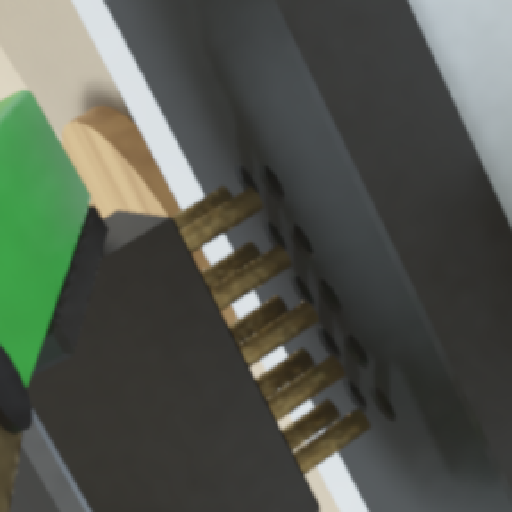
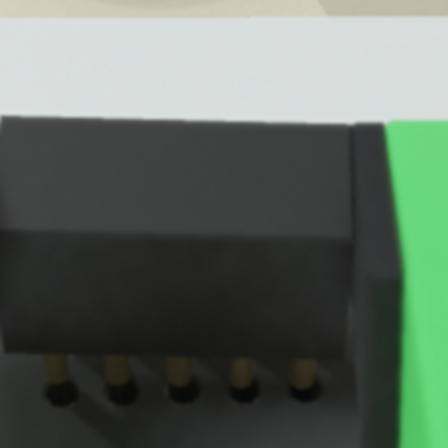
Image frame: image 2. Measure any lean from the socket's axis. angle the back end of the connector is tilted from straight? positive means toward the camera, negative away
+2.0°

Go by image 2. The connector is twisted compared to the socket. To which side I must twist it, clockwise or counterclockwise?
Counterclockwise

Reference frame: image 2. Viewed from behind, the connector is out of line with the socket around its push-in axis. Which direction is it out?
Clockwise

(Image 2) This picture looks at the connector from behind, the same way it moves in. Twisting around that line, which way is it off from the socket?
Clockwise.
